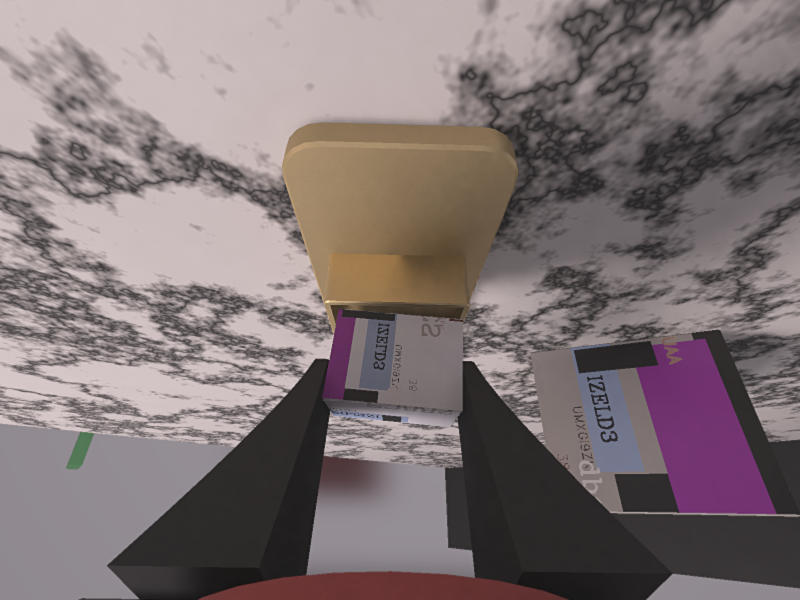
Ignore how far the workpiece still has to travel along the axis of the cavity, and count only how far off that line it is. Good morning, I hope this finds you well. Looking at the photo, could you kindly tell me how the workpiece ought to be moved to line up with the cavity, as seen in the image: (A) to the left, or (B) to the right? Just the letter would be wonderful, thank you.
A

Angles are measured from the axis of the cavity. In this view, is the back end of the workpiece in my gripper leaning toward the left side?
Yes

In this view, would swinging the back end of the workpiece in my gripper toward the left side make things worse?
Yes
